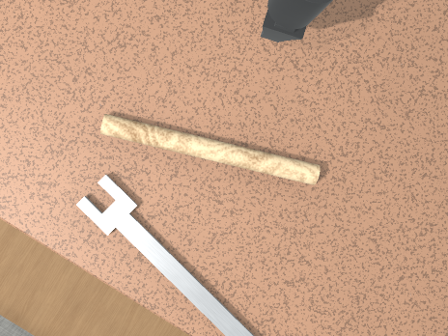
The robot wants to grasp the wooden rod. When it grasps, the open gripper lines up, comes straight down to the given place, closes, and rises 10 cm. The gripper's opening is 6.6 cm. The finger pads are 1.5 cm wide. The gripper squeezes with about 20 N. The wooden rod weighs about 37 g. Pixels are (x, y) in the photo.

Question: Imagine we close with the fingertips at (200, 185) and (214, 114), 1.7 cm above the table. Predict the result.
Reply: It slips out of the fingers as they lift.
